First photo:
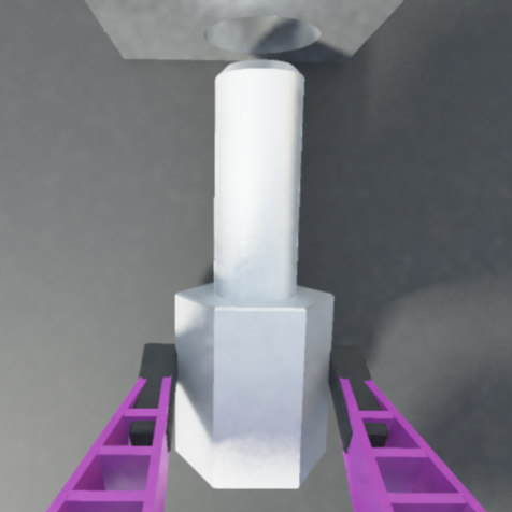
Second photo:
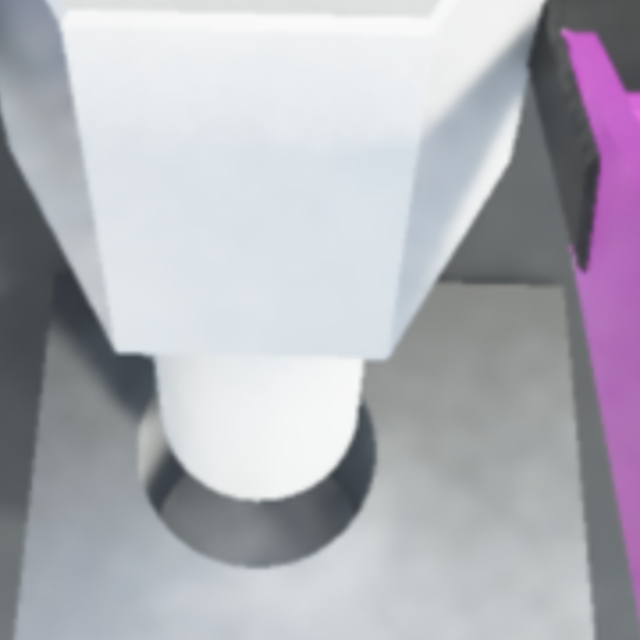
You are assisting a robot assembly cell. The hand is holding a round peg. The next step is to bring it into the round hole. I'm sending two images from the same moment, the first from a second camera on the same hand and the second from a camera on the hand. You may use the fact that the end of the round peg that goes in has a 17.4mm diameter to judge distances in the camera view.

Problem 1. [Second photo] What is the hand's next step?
It's lined up and straight, so push it straight in.
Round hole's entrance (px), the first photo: (261, 36)
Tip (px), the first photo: (260, 68)
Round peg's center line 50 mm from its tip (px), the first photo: (254, 315)
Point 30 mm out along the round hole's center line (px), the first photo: (257, 194)
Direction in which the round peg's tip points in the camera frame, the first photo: [0.01, -0.98, -0.18]
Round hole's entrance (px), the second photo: (257, 448)
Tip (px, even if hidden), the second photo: (258, 411)
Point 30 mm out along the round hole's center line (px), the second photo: (257, 307)
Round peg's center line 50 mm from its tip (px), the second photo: (258, 120)
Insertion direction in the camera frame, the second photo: [0.00, 0.59, 0.81]
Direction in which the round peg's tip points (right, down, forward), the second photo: [0.01, 0.59, 0.81]
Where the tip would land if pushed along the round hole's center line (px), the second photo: (258, 434)
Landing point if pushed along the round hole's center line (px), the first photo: (260, 38)
